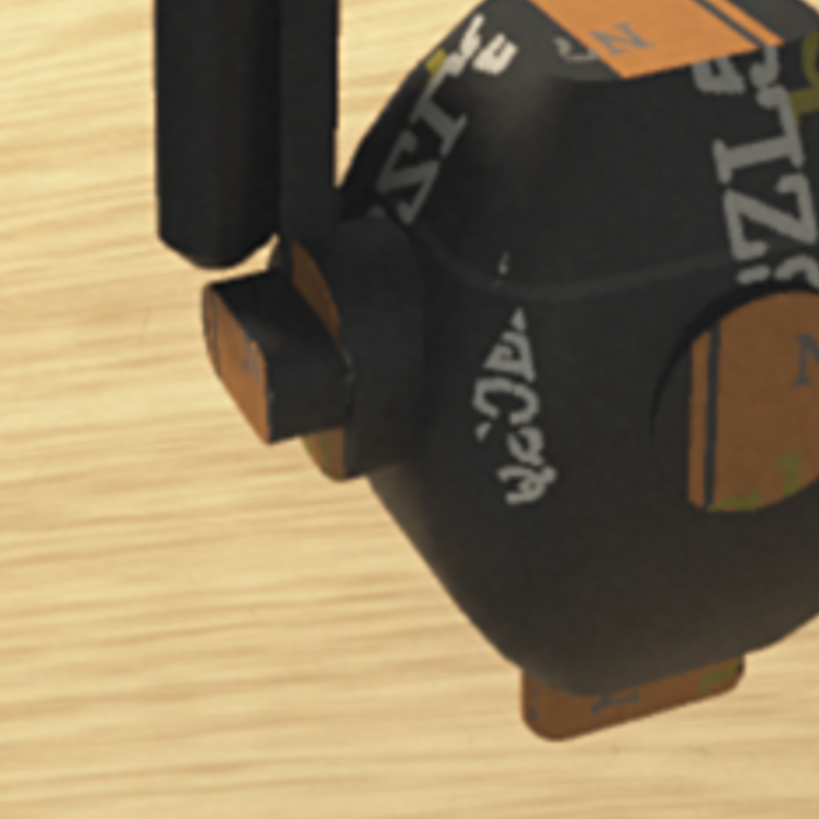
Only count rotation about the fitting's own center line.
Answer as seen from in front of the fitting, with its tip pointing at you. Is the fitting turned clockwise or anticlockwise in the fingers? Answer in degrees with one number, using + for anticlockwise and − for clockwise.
-19
